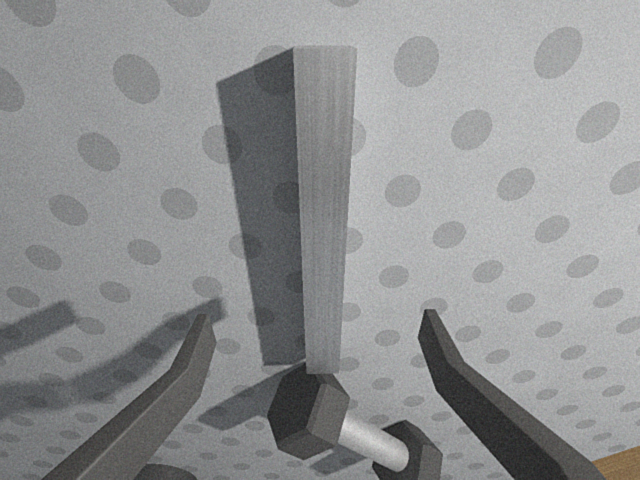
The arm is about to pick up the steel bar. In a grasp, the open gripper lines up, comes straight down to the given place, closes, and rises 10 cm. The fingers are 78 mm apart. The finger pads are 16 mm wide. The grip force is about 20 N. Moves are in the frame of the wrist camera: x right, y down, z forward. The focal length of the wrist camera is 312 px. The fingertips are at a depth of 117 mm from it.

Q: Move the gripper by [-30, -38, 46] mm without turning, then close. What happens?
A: A finger hits the steel bar on the way in.

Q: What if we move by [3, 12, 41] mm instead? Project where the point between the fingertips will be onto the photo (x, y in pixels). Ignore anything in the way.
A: [323, 328]
